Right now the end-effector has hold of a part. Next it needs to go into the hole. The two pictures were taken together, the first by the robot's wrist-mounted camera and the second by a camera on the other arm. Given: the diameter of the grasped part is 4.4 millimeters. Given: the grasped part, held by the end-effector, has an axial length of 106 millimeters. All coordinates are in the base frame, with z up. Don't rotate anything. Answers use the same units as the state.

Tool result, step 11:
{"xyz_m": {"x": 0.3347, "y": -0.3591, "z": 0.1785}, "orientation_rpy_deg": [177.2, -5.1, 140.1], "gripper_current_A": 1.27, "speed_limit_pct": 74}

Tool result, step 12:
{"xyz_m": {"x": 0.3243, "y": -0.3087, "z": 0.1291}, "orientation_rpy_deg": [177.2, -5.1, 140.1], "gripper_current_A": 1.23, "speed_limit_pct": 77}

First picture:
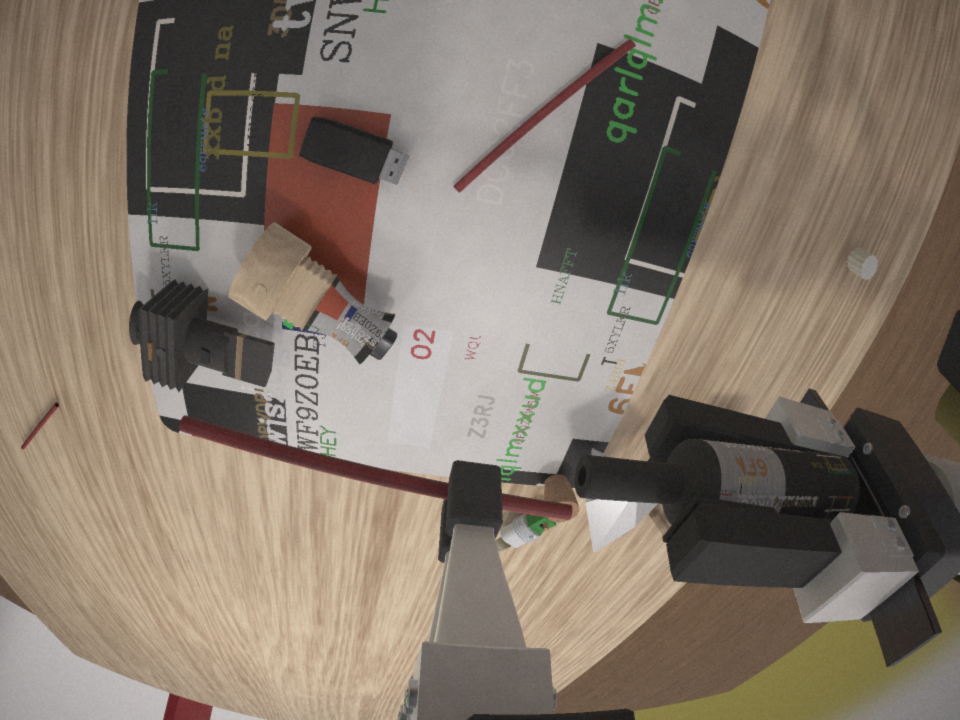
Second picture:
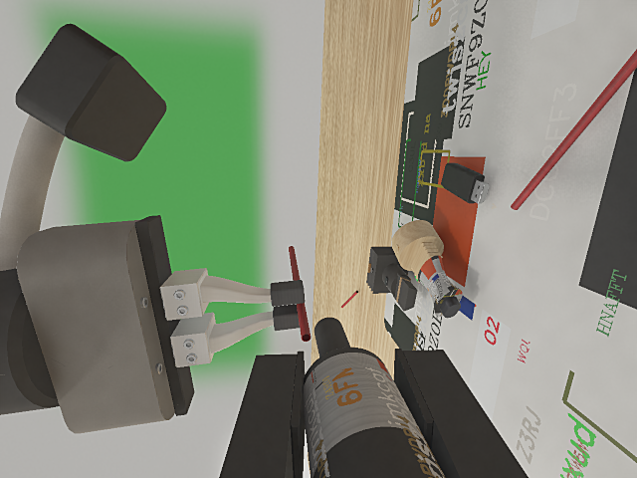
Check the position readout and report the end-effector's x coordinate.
0.3243 m
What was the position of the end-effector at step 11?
{"x": 0.3347, "y": -0.3591, "z": 0.1785}
